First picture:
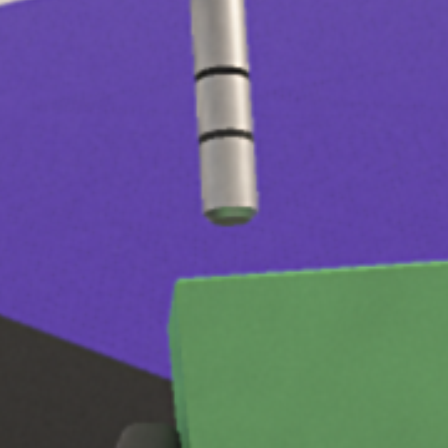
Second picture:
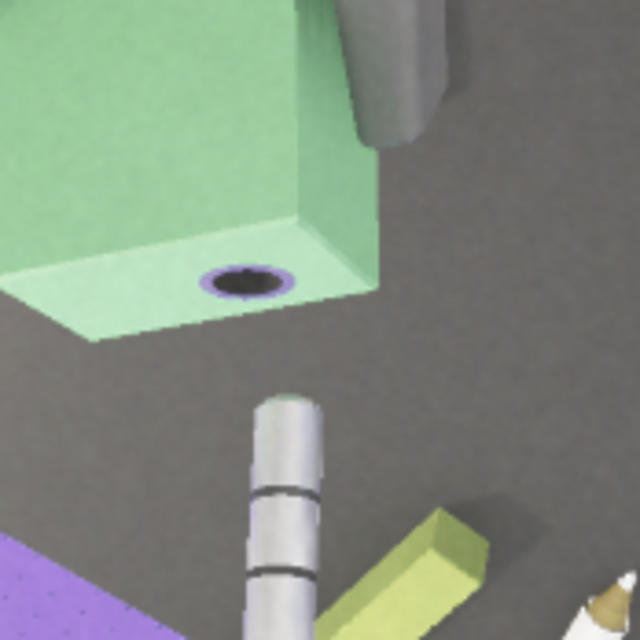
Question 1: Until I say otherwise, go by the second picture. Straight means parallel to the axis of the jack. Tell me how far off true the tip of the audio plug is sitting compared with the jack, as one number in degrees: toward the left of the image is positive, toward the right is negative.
-3°
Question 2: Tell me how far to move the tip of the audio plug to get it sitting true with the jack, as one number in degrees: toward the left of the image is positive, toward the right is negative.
3°
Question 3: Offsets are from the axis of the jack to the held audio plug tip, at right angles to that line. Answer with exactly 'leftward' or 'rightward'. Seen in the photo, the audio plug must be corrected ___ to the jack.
leftward
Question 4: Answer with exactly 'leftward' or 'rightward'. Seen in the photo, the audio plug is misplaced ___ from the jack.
rightward
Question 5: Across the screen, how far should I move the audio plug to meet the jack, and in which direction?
3.8 mm to the left
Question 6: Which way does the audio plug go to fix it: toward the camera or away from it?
Toward the camera, 3.3 mm.
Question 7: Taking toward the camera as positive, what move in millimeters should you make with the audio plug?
3.3 mm
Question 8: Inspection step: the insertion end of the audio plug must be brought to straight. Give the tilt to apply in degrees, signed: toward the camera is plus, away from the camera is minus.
3°
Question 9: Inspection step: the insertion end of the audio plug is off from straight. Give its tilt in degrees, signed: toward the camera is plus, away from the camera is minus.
-3°
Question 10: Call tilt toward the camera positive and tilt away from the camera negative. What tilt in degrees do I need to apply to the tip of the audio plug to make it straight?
+3°
